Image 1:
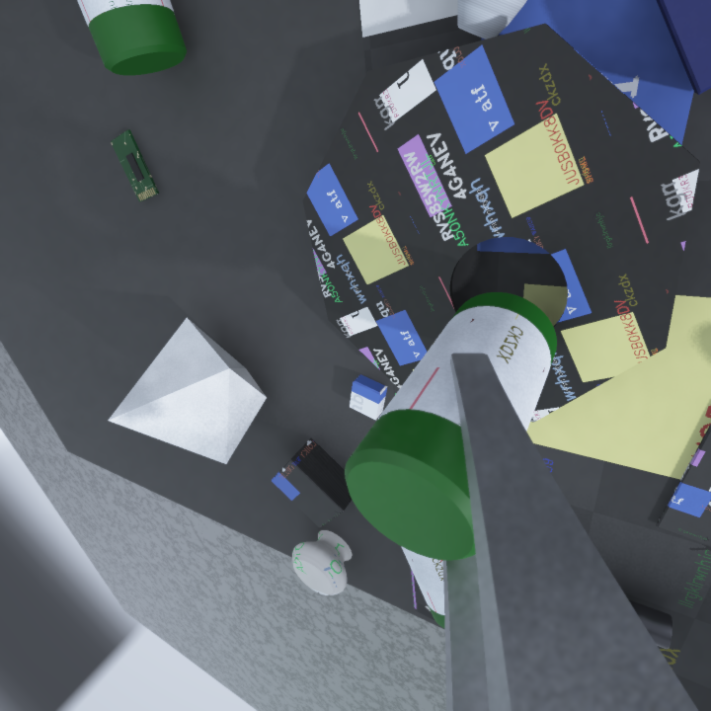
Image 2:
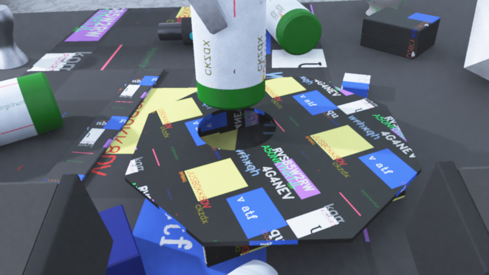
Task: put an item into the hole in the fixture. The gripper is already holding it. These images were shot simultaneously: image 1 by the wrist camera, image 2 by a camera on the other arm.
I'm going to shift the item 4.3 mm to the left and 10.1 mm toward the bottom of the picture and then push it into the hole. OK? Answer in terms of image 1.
No. That move goes the wrong way. Tilt the item's tail end 5° toward the top of the picture, pivoting on its leading end. Shift the item 4.3 mm to the left and 10.1 mm toward the top of the picture. Then slide it straight in.
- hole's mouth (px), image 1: (504, 293)
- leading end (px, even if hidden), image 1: (502, 335)
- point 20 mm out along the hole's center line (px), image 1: (489, 316)
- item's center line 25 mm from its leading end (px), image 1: (480, 377)
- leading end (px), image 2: (231, 96)
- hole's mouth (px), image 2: (236, 126)
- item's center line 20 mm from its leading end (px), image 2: (230, 60)
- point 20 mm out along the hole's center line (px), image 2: (234, 93)
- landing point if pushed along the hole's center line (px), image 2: (232, 116)
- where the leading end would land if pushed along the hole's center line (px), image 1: (511, 321)

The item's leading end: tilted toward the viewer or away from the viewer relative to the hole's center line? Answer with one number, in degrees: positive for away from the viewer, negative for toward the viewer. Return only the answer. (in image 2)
-5

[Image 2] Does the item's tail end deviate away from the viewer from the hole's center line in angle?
yes
